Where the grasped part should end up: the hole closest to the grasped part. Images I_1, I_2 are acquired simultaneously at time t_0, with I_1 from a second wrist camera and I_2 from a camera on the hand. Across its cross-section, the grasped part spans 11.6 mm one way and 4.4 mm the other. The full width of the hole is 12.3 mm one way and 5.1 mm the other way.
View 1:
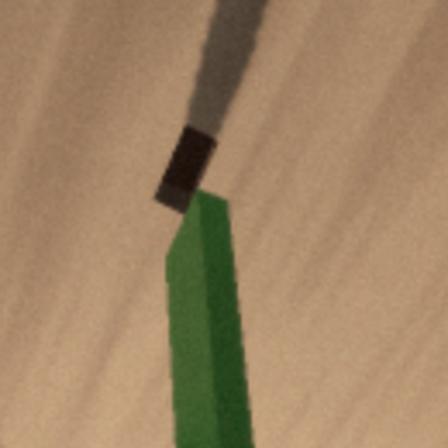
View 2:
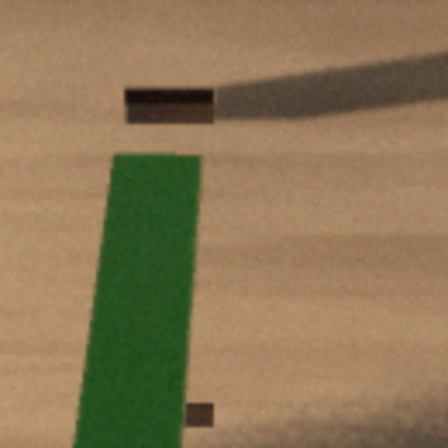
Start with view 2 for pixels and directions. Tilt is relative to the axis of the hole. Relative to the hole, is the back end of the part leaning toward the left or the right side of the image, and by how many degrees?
Toward the left side, 1.7 degrees
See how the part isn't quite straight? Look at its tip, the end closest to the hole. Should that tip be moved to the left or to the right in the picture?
Left
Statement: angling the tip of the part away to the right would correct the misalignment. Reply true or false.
false
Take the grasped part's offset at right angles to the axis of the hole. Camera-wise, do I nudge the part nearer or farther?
nearer
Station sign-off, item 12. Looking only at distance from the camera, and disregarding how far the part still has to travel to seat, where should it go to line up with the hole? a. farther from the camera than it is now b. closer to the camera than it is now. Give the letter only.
b
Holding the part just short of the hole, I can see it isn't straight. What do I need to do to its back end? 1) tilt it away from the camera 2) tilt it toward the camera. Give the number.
2
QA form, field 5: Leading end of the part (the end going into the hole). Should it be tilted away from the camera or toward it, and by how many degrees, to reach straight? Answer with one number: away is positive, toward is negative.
10.5°
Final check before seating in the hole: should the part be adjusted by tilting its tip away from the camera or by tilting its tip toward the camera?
It should be adjusted by tilting its tip 10.5° away from the camera.
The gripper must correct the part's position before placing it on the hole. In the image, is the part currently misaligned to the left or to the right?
To the left
